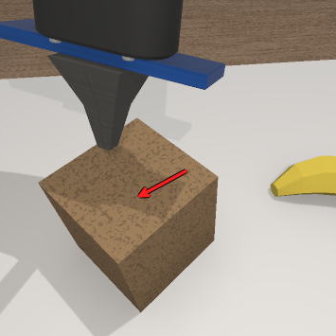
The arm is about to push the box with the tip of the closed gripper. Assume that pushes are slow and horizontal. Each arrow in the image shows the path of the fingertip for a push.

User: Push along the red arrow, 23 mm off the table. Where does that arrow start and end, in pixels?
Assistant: From (185, 171) to (140, 195)

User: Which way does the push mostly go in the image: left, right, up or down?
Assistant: left

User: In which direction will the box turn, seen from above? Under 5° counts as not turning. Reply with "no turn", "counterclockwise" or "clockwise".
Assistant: counterclockwise
